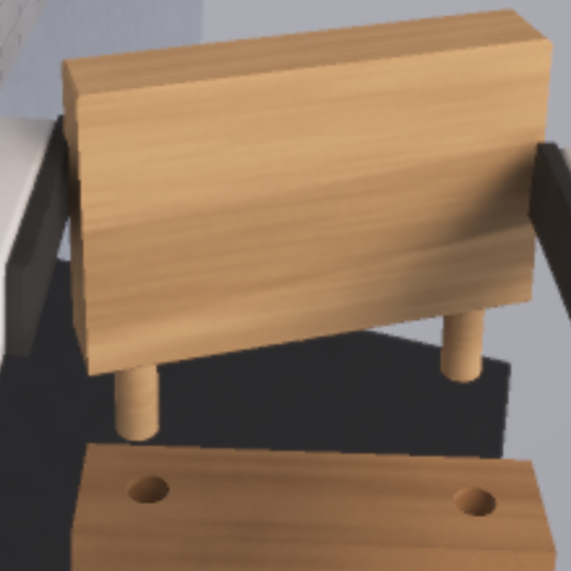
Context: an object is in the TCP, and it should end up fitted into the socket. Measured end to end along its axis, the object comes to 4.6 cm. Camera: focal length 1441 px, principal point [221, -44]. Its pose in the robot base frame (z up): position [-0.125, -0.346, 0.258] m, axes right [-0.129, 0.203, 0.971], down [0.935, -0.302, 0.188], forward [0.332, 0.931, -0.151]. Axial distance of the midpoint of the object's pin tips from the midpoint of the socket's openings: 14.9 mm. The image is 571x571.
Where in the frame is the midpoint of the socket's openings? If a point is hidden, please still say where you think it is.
[311, 495]

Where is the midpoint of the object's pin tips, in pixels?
[303, 401]

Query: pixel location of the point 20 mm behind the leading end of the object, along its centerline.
[306, 257]

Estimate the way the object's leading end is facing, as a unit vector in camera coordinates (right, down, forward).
[0.00, 0.94, 0.35]

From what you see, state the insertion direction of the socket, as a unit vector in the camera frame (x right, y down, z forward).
[-0.02, 0.95, 0.31]

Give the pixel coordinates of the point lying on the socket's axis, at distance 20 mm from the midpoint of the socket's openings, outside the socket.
[318, 356]

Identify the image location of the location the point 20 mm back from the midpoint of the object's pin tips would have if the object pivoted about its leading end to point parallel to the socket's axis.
[310, 253]

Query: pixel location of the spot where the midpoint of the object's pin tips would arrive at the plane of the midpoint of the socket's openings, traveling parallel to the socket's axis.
[298, 504]

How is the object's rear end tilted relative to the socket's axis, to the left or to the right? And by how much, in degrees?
left, 1 degree

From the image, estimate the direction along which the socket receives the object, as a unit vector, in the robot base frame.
[0.99, 0.00, 0.11]

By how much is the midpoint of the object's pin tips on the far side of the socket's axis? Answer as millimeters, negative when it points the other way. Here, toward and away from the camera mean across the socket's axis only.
-1.8

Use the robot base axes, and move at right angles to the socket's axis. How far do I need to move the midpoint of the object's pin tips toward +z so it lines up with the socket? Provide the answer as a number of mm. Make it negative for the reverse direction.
1.3

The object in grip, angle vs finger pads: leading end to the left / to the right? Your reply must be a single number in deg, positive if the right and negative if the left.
3

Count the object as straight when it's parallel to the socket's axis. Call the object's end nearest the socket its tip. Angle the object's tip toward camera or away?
toward

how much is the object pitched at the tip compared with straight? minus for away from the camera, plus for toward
-2°

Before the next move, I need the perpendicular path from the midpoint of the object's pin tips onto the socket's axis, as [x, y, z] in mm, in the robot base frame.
[-0.1, 2.0, 1.3]

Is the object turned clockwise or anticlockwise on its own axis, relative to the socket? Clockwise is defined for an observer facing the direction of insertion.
anticlockwise

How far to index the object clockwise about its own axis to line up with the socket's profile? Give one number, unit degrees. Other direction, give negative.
17

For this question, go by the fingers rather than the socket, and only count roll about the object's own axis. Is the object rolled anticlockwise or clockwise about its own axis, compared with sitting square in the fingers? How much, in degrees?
anticlockwise, 17 degrees

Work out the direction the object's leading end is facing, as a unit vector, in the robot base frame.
[0.99, 0.05, 0.13]
